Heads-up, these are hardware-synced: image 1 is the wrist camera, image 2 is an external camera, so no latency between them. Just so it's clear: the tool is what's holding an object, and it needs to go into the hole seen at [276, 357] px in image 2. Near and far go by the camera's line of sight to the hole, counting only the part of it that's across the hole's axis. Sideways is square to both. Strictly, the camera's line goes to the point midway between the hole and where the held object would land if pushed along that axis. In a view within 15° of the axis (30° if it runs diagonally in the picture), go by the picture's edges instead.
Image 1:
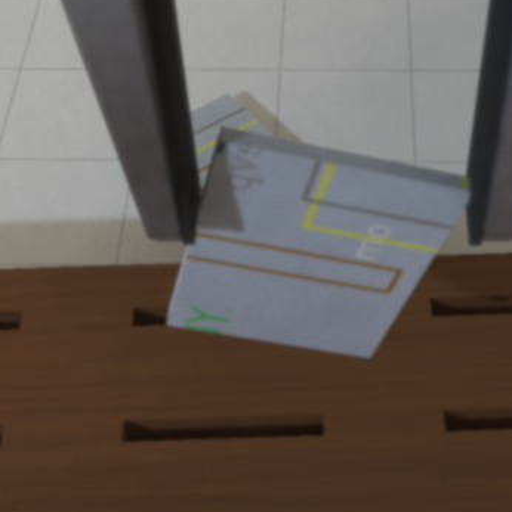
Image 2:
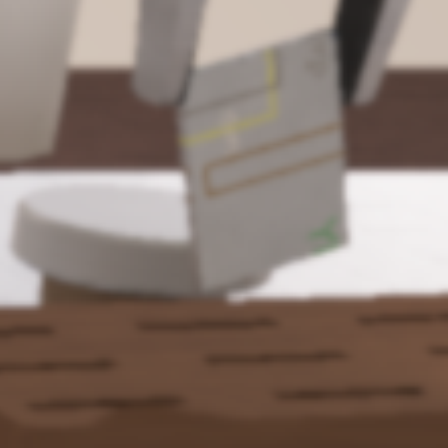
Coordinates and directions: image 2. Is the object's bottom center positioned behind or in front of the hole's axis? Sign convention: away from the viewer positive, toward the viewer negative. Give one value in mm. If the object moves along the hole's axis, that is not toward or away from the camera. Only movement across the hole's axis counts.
-6.4

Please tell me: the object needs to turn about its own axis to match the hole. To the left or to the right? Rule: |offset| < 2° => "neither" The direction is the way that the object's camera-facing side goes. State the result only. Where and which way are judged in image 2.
Right

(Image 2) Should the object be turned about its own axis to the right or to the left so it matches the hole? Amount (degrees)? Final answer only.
Right, 3°

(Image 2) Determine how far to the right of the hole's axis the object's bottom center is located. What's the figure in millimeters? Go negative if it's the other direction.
-3.4

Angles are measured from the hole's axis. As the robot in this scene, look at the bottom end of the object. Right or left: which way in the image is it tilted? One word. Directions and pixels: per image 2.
right

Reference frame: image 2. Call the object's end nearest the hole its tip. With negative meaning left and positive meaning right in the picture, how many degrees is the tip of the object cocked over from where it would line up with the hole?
17°

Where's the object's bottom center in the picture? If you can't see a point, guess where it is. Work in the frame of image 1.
(270, 334)

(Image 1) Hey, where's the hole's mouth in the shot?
(223, 427)

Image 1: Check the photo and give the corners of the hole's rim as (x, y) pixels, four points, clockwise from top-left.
(123, 420), (323, 413), (324, 435), (121, 442)

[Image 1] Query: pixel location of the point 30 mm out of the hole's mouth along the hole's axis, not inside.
(199, 269)

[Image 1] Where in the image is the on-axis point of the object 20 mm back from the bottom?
(315, 235)

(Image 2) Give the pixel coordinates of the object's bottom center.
(272, 268)

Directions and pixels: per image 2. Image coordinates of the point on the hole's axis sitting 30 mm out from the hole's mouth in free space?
(323, 159)

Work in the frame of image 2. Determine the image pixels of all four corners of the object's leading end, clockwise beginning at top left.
(194, 290), (342, 244), (350, 246), (202, 292)

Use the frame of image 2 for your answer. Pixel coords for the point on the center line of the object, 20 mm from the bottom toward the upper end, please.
(261, 134)

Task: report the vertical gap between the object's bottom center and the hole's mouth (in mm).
14.8 mm

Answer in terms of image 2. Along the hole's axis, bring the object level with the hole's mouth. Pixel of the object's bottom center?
(249, 365)

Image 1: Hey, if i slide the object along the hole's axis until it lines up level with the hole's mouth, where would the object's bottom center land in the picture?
(276, 405)

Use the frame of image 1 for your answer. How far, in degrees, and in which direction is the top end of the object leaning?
15° to the right
